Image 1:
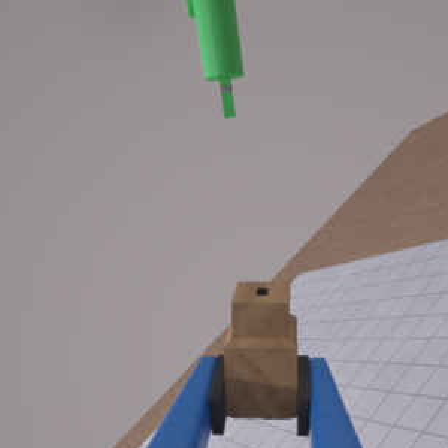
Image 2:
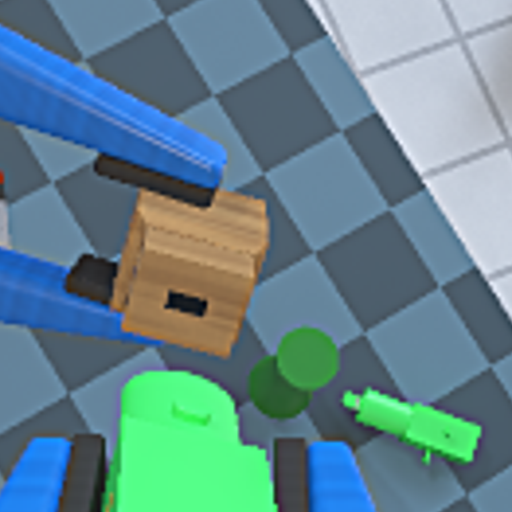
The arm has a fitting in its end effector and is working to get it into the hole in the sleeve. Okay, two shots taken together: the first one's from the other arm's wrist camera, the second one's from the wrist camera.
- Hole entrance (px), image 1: [262, 291]
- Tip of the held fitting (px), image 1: [230, 117]
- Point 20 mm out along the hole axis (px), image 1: [261, 179]
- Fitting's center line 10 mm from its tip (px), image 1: [220, 46]
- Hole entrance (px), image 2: [186, 304]
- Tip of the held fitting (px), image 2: [177, 382]
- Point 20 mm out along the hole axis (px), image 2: [181, 383]
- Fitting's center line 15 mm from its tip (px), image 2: [180, 446]
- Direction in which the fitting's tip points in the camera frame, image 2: [-0.05, -0.38, 0.92]
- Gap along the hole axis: 0.0296 m
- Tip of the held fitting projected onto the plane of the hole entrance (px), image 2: [186, 263]
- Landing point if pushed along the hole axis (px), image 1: [236, 293]
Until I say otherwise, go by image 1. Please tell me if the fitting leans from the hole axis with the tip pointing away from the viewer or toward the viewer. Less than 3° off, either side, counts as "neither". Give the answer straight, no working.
neither
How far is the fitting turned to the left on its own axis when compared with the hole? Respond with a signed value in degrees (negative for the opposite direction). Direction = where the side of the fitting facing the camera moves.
0
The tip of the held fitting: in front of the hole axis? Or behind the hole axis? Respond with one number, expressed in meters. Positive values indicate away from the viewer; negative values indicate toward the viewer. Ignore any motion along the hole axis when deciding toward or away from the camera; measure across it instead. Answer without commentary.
-0.0010
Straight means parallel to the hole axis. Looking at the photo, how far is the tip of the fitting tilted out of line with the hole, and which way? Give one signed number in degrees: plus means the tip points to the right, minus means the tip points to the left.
7°
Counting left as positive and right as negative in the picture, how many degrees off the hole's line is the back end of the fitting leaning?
7°
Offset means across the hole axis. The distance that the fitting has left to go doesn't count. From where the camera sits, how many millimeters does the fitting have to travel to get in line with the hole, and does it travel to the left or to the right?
4.8 mm, to the right
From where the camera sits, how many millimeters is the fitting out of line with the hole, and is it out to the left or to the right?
4.8 mm, to the left
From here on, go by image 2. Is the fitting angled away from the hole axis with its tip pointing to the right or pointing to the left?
Left
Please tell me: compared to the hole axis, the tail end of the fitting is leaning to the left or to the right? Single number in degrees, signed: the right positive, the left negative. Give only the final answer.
2
